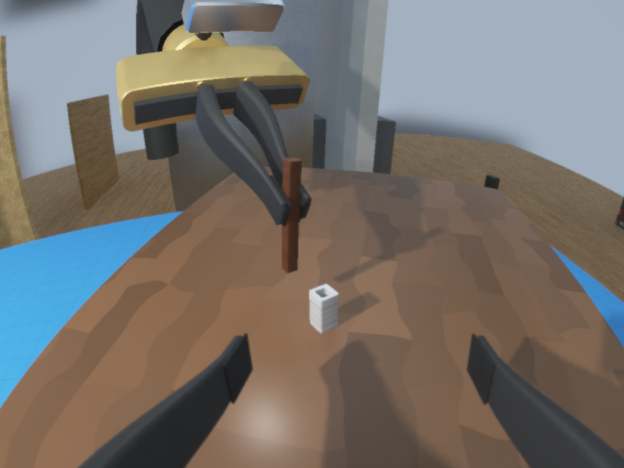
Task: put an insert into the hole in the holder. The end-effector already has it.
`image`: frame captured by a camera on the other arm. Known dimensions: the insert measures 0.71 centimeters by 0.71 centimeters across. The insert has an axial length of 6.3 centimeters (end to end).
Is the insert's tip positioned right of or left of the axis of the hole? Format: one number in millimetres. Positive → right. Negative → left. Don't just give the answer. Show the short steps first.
Bottom at (289, 269), hole at (323, 292)
Gap along the axis ≈ 2.8 mm
Pushed straight in, it lands at (290, 273)
Its miss has a component of 33.4 px left
Scale that way ≈ 1.82 px/mm
Offset = 33.4 / 1.82 = 18.4 mm
So: -18.4

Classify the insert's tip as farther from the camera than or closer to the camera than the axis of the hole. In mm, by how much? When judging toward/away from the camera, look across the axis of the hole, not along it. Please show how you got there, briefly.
Bottom at (289, 269), hole at (323, 292)
Gap along the axis ≈ 2.8 mm
Pushed straight in, it lands at (290, 273)
Its miss has a component of 19.9 px farther from the camera
Scale that way ≈ 1.02 px/mm
Offset = 19.9 / 1.02 = 19.5 mm
So: 19.5 mm farther

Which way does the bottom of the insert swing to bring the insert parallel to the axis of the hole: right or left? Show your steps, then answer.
Bottom at (289, 269)
50 mm back along its center line: (291, 183)
If it were straight, that would be at (287, 183)
The difference has a component of 4.5 px right
At about 2.0 px/mm, that's 4.5 / 2.0 = 2.2 mm
Its top leans asin(2.2 / 50) = 3° that way, so its bottom points left
So: right

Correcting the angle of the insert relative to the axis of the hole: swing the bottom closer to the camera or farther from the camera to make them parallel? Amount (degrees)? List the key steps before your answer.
Bottom at (289, 269)
50 mm back along its center line: (291, 183)
If it were straight, that would be at (287, 183)
The difference has a component of 0.2 px farther from the camera
At about 0.6 px/mm, that's 0.2 / 0.6 = 0.3 mm
Its top leans asin(0.3 / 50) = 0° that way
So: 0°

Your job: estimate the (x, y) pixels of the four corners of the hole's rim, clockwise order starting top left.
(314, 291), (325, 286), (333, 293), (322, 298)

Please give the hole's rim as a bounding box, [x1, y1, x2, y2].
[314, 286, 333, 298]

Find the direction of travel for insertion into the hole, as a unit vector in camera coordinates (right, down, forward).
[-0.08, 0.81, 0.58]
